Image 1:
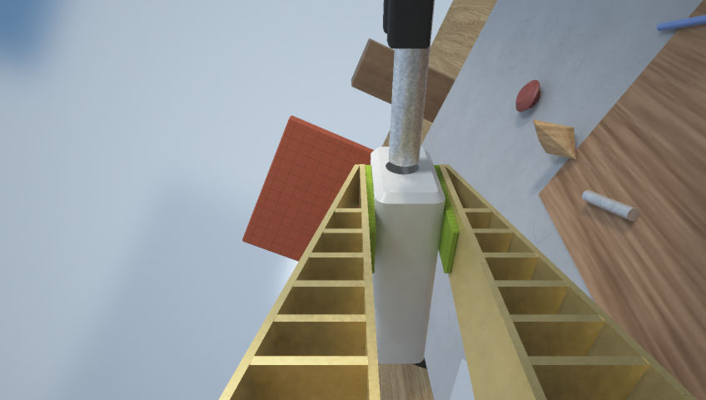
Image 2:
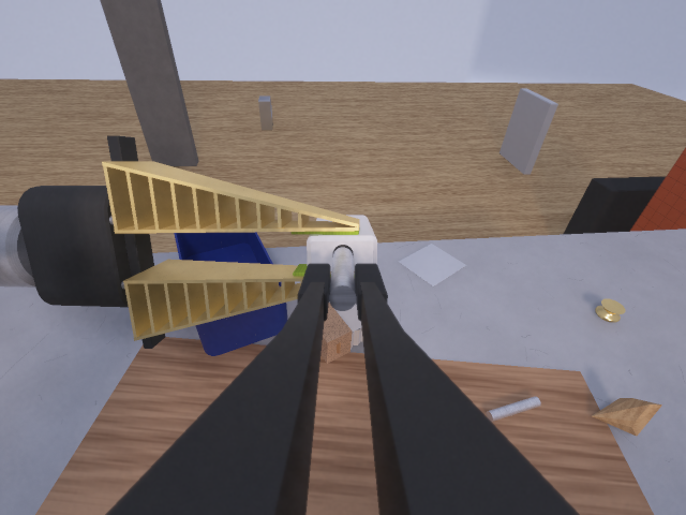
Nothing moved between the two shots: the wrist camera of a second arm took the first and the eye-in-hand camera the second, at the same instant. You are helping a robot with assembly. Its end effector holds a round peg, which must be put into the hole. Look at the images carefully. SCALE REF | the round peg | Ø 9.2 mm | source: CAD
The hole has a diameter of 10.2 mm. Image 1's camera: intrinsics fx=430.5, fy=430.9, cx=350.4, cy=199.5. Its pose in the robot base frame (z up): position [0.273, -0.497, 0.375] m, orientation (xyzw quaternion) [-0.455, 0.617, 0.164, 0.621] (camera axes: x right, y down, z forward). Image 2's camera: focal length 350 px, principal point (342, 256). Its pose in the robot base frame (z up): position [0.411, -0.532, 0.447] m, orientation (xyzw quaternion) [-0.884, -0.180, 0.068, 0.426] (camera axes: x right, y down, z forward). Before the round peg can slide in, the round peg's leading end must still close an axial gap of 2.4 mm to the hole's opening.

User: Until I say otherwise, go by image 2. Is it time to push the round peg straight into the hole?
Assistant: Yes. It's lined up and straight, so guide it straight in.
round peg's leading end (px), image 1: (403, 159)
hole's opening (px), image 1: (402, 166)
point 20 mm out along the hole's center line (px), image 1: (406, 102)
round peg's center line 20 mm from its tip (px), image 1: (408, 94)
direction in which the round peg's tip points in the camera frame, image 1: [-0.01, 0.85, 0.52]
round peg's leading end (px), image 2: (342, 256)
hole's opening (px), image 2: (343, 254)
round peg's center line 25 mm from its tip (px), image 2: (342, 272)
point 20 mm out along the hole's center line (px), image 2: (343, 266)
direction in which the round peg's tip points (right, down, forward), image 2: [0.00, -0.27, 0.96]
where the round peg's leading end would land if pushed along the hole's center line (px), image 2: (342, 255)
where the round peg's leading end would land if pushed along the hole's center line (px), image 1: (403, 166)

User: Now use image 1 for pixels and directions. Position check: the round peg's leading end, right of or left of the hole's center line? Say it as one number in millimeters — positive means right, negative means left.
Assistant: 0.3
